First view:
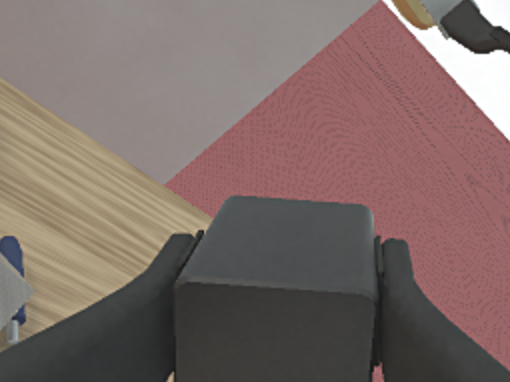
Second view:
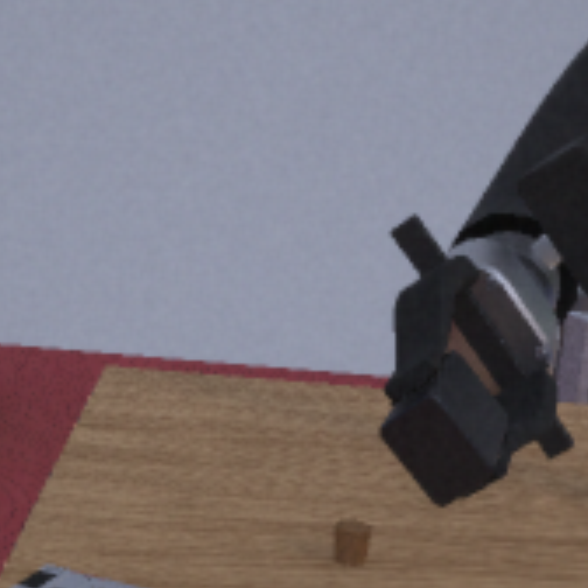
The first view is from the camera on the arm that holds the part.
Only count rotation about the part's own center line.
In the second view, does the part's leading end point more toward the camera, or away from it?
toward

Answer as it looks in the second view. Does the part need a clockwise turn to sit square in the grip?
yes

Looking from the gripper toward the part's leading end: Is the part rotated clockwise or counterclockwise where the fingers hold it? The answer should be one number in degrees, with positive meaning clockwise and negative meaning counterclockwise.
+3

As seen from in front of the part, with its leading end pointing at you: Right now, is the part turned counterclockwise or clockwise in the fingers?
counterclockwise
